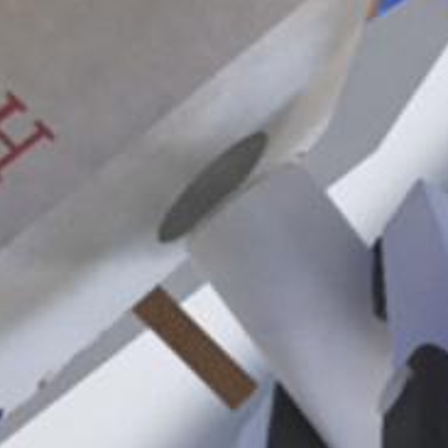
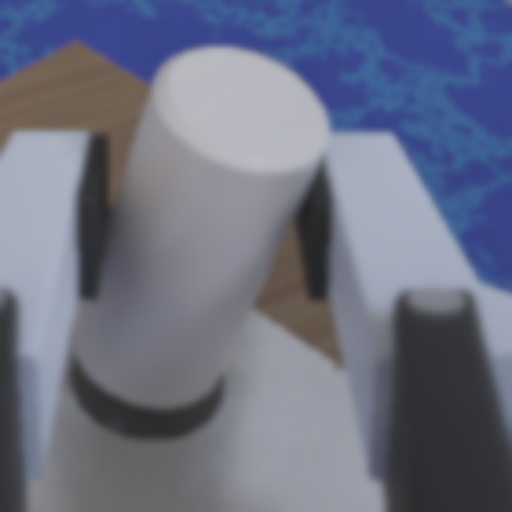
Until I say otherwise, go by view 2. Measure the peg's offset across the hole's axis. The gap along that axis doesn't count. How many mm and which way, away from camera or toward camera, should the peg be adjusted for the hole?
1.6 mm toward the camera.

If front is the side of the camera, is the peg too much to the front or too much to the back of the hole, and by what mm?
Too much to the back, 1.6 mm.

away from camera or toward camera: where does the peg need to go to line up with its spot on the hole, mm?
toward camera, 1.6 mm

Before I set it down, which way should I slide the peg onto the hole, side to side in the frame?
Right

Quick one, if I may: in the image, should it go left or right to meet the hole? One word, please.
right

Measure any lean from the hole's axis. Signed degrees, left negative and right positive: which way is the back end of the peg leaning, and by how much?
+9°

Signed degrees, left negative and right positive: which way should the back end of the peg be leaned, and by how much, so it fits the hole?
-9°
